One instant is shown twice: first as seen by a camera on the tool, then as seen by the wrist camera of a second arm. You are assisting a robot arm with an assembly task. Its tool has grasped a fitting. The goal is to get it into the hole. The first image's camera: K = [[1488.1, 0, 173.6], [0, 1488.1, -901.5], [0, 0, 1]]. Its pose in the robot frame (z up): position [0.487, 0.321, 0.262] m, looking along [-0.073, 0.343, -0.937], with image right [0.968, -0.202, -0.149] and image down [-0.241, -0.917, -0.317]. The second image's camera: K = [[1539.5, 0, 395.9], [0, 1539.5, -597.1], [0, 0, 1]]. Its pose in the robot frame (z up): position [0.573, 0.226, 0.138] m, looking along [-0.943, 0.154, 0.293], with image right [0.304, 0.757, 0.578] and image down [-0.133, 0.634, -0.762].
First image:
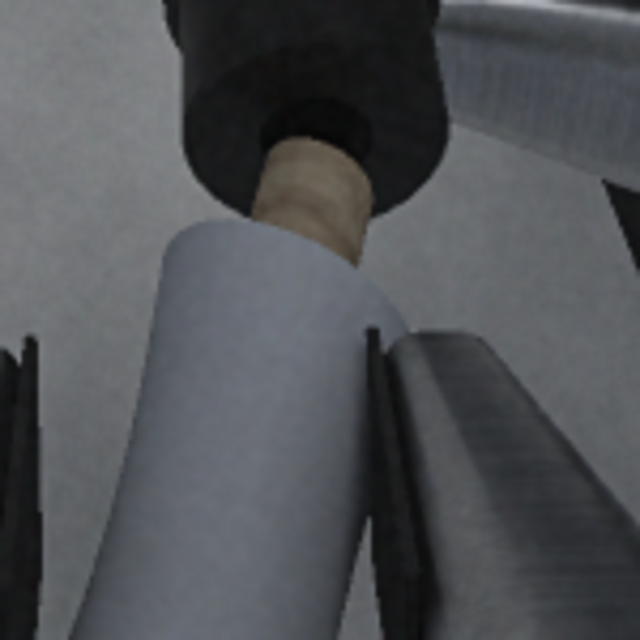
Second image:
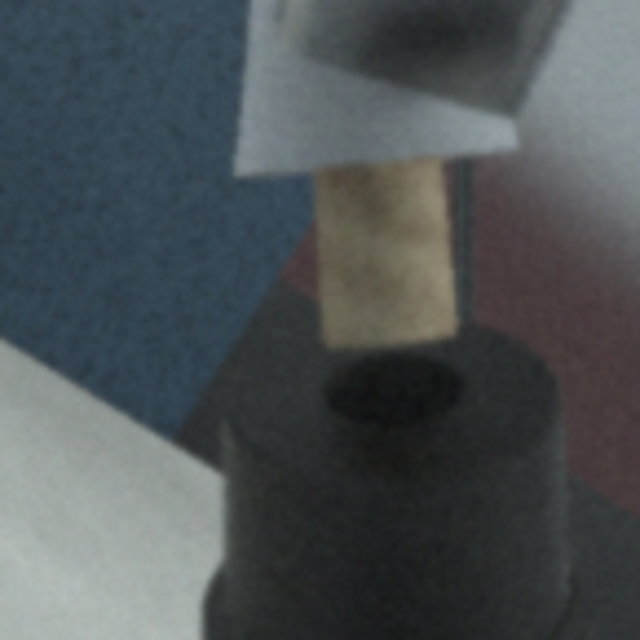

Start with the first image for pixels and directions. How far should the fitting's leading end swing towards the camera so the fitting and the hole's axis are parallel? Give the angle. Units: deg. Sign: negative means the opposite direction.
-1
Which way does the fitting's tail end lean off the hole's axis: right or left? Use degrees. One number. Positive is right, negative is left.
-20
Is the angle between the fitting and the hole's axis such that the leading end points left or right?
Right
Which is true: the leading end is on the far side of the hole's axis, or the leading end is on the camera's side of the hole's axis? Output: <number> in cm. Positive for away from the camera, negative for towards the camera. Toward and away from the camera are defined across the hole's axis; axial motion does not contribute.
0.01
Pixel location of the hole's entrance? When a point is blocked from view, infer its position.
(316, 139)
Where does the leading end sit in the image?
(320, 176)
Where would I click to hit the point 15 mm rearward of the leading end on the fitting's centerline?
(268, 384)
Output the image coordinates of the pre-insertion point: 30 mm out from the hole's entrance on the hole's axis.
(363, 608)
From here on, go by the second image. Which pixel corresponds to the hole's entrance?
(393, 387)
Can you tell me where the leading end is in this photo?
(390, 339)
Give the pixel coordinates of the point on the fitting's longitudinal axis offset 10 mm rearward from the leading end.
(378, 169)
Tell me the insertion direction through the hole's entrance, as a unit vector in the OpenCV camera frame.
[0.02, 0.99, -0.13]
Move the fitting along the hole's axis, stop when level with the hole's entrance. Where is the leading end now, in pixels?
(391, 388)
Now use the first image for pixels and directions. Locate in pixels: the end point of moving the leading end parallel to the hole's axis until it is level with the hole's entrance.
(316, 140)
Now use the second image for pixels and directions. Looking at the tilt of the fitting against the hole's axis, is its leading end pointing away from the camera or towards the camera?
Towards
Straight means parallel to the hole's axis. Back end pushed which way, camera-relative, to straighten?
Toward the camera.
